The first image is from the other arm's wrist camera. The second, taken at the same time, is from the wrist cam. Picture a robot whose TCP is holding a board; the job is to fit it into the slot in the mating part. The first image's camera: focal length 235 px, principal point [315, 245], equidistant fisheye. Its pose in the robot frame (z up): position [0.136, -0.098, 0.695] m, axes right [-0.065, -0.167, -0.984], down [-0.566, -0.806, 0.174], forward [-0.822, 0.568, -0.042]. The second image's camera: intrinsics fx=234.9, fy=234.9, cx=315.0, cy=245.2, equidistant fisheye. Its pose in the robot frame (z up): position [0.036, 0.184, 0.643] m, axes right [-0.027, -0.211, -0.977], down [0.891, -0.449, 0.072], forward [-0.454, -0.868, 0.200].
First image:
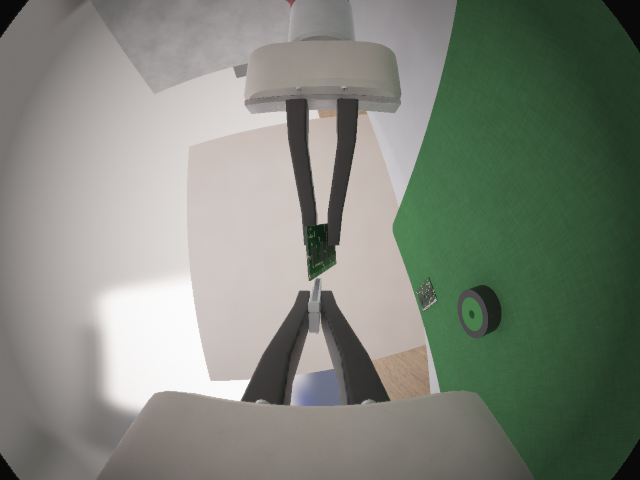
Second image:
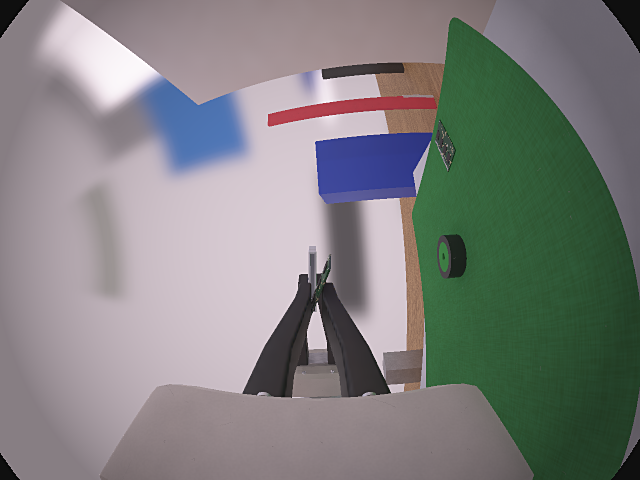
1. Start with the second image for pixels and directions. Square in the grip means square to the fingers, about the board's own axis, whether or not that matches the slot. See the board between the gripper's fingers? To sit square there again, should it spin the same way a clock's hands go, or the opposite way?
It should spin the opposite way to a clock's hands, by 19.9°.
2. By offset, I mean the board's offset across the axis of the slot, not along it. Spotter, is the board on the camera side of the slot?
Yes
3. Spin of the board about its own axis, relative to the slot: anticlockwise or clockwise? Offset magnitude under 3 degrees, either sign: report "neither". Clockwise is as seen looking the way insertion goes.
clockwise
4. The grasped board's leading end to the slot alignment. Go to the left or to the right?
left
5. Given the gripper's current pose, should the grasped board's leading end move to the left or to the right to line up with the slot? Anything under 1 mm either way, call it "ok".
left
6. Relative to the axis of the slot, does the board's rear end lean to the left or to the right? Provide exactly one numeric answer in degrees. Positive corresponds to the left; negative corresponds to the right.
4.1
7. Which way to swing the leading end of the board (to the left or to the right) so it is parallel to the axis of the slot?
left
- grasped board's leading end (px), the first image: [324, 271]
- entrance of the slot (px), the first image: [316, 288]
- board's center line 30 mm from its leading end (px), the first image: [322, 233]
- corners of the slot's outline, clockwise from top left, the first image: [315, 278], [320, 278], [317, 301], [311, 301]
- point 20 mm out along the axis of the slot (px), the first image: [316, 263]
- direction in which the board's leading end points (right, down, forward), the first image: [0.07, 0.99, 0.12]
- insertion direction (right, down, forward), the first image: [-0.01, 0.99, 0.12]
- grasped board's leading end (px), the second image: [318, 282]
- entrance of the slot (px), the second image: [312, 283]
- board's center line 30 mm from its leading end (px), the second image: [316, 298]
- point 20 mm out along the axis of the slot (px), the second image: [312, 293]
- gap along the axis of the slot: 11.9 mm
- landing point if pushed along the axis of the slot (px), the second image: [318, 277]
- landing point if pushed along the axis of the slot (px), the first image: [324, 285]
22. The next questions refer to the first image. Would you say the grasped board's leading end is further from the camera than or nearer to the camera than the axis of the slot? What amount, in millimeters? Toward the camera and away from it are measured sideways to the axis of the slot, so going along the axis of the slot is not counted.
further, 6.2 mm
